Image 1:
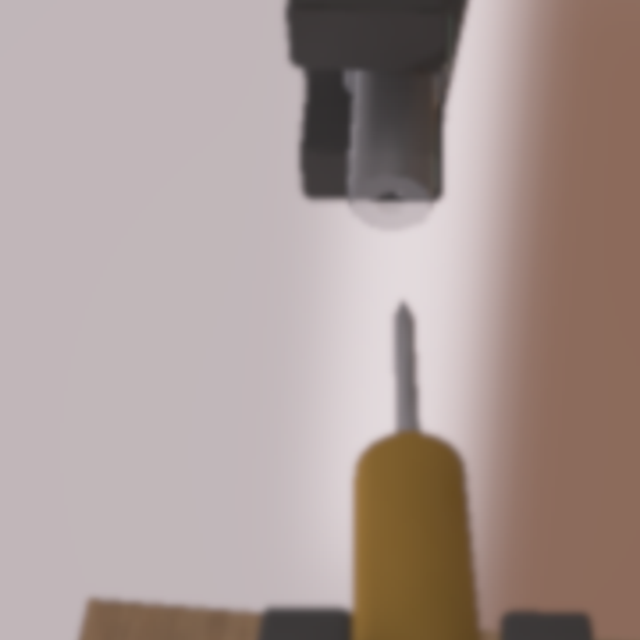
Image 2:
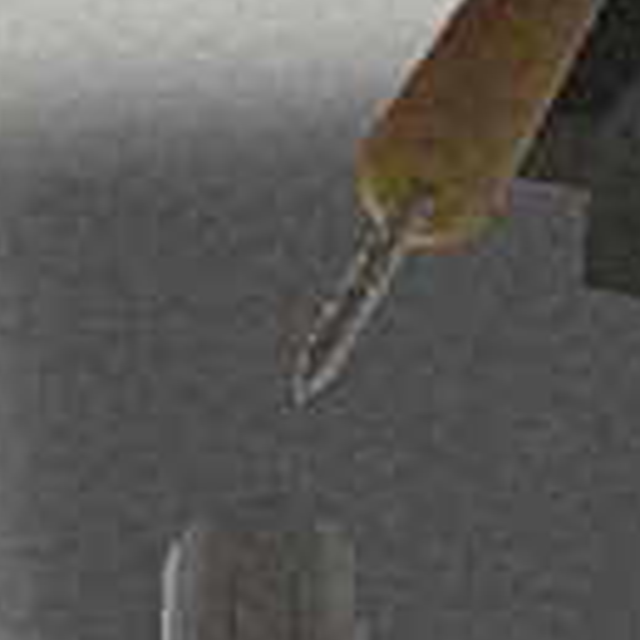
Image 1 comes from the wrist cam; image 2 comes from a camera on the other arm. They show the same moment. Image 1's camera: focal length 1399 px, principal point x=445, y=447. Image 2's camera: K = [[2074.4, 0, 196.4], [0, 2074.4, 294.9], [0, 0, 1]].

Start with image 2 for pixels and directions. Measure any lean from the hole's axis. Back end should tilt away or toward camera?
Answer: away
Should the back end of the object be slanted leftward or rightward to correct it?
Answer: It should be slanted leftward.
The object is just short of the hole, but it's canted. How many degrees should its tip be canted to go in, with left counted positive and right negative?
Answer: -19°
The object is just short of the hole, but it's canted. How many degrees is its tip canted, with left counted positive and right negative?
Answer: +19°
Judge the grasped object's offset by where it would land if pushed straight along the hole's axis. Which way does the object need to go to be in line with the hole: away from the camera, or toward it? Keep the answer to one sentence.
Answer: It needs to go away from the camera.
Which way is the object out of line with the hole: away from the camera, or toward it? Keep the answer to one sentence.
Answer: It is out of line toward the camera.
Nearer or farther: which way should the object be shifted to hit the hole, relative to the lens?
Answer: Farther
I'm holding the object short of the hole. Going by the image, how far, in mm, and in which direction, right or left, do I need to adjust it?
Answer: 2.4 mm, left
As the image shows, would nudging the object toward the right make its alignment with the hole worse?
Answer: Yes
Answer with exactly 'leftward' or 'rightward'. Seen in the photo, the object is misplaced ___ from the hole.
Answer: rightward
